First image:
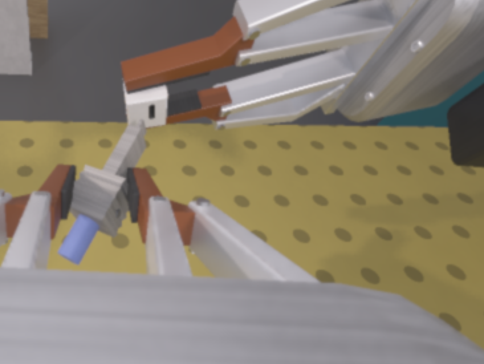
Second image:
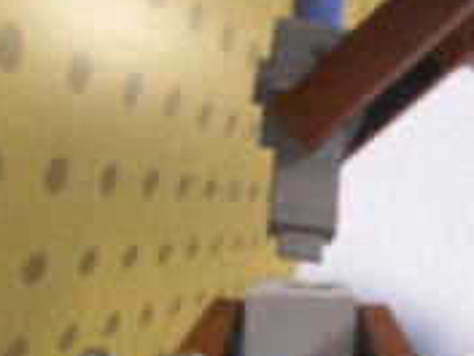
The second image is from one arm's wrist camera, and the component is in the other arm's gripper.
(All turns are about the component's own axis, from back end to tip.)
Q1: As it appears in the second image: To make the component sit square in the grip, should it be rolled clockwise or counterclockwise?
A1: Counterclockwise

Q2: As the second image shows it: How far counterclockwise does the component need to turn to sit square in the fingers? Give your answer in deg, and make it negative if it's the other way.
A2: 19
